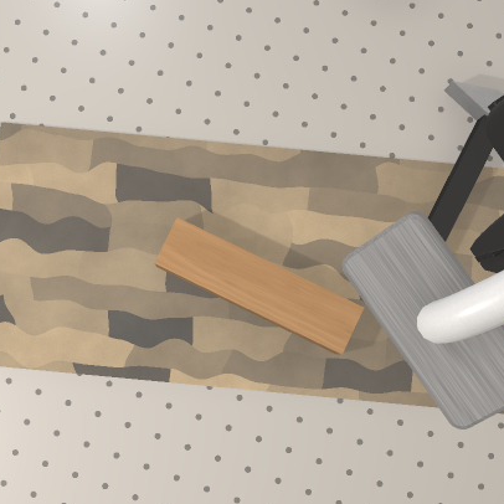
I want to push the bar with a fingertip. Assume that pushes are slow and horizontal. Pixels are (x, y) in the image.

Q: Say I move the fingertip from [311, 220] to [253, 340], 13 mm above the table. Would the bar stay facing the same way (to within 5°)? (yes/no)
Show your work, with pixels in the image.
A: In the image, it goes mostly down.
The center of mass is at [257, 286].
The push's line passes right of the center of mass.
Pushing down, right of the center of mass, turns it clockwise.
Answer: no
